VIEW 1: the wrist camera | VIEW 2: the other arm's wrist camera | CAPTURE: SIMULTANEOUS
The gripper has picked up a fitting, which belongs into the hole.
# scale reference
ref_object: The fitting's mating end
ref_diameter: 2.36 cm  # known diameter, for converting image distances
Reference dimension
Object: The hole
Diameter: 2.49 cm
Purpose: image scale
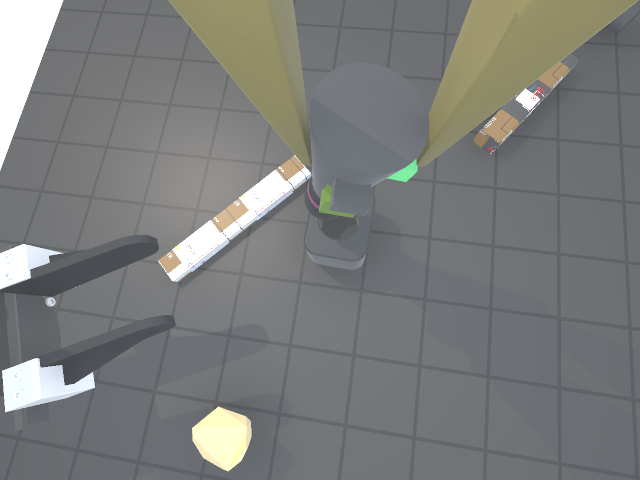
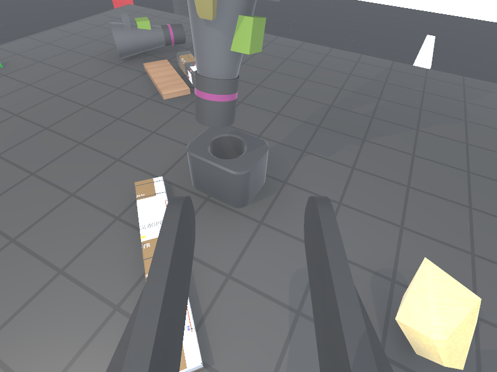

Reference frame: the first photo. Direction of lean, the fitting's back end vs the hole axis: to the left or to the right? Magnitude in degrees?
13° right
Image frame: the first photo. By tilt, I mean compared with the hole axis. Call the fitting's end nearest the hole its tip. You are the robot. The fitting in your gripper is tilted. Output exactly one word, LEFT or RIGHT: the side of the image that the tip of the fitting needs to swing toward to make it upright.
RIGHT
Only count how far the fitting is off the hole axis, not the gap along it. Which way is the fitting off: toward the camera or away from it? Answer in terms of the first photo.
Away from the camera, 5.1 mm.
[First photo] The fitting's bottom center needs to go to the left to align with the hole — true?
No
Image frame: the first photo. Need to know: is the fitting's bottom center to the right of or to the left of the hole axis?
Left
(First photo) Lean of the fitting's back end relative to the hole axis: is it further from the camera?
No
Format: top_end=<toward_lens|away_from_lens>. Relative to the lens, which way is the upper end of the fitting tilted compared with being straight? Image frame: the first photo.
top_end=toward_lens
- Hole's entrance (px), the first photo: [339, 219]
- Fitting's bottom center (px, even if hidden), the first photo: [325, 200]
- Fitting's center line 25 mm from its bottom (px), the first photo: [334, 183]
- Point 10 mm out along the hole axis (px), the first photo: [338, 214]
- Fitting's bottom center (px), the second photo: [214, 119]
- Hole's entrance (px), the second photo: [227, 146]
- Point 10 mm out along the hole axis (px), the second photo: [226, 133]
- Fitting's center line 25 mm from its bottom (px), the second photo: [217, 76]
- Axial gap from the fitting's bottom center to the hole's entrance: 24.0 mm
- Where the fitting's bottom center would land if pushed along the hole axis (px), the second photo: [216, 151]
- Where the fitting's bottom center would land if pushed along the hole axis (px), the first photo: [327, 213]
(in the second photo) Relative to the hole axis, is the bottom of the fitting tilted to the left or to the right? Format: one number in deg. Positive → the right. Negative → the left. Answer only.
-6
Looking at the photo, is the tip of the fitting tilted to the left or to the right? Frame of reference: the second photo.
To the left.
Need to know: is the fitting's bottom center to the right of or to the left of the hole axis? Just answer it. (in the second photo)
Left
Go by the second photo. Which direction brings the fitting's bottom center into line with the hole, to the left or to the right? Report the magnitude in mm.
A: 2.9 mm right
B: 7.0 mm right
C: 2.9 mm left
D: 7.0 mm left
B
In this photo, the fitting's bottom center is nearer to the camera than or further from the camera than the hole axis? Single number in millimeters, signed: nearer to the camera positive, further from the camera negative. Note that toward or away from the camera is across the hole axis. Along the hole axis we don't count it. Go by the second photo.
+4.9
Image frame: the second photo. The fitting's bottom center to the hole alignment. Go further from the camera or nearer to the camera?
Further
